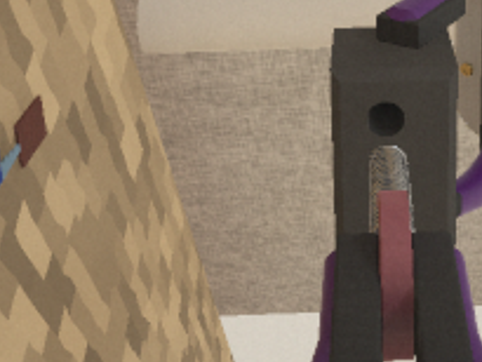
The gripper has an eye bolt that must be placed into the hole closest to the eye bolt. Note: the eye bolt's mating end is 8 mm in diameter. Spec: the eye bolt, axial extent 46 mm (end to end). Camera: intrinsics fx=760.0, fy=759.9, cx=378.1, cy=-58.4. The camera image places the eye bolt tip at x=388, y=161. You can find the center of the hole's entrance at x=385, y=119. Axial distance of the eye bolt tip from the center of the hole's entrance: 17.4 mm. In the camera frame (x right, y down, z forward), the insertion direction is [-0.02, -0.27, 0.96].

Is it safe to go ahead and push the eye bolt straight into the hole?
Yes. It's lined up and straight, so slide it straight in.
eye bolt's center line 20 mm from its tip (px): x=391, y=222
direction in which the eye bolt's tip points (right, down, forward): [-0.02, -0.27, 0.96]
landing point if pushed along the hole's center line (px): x=385, y=119
